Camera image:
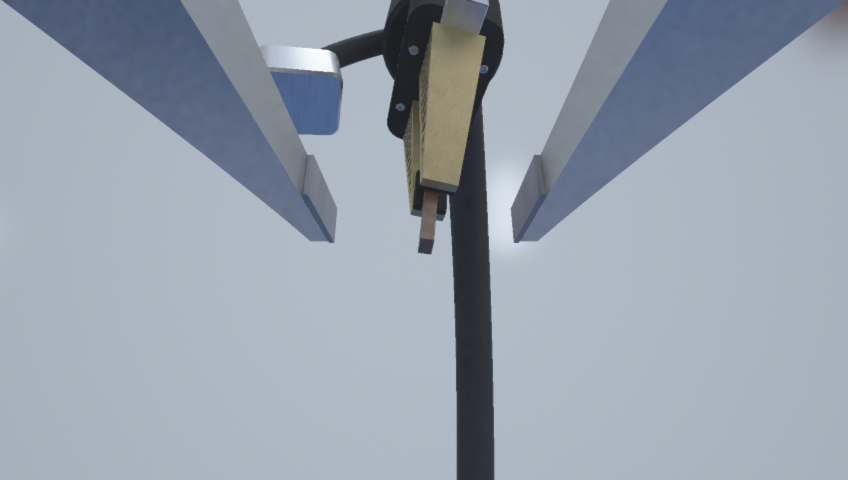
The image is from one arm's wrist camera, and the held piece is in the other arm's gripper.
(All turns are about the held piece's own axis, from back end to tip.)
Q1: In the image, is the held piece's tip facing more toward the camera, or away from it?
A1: toward
